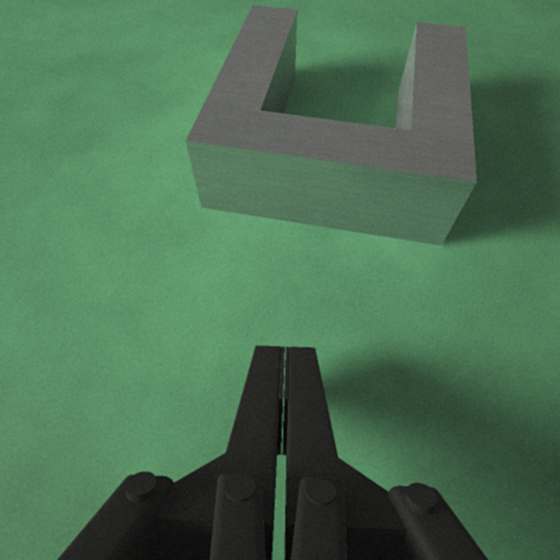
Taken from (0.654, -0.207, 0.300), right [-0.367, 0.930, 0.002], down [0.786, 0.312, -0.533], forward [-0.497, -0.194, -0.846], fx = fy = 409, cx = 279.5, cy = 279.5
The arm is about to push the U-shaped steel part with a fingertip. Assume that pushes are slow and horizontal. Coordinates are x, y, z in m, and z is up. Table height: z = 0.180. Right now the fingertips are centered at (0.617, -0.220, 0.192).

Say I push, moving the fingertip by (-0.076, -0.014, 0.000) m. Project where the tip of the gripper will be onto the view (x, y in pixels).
(323, 175)

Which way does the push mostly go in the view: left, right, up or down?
up

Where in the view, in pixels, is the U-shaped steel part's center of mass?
(335, 126)

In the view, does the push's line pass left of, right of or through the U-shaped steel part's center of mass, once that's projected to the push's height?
Through it

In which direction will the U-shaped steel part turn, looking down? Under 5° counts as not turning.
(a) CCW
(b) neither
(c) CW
b
